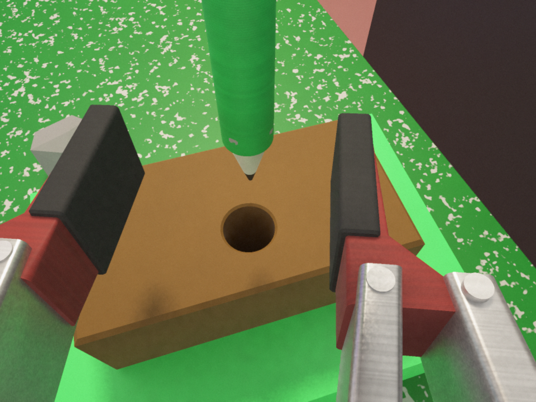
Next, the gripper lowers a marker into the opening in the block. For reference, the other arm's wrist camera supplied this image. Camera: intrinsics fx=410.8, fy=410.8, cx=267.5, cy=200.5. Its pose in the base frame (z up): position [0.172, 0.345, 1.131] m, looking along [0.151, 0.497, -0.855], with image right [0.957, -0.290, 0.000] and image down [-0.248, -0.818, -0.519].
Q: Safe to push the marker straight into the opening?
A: Yes. It's lined up and straight, so push it straight in.

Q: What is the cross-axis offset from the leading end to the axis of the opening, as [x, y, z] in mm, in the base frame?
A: [-1.9, -1.0, 0.0]

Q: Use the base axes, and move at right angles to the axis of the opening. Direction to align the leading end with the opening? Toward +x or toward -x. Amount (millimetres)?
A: -x, 2 mm

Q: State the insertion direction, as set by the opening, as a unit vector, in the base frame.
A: [0.00, 0.00, -1.00]

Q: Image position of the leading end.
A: [250, 178]

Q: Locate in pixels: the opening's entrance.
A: [248, 227]

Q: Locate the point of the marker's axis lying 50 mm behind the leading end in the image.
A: [241, 37]

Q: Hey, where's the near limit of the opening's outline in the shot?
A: [250, 251]

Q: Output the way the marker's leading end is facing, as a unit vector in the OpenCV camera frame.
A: [0.00, 0.52, 0.85]

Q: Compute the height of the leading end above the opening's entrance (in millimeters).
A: 29 mm

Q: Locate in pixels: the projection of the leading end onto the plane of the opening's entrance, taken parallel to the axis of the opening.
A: [253, 223]

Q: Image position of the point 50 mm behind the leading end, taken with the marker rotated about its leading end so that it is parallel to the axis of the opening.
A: [241, 37]

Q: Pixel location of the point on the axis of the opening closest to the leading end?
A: [245, 182]

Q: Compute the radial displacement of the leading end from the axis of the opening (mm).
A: 2 mm
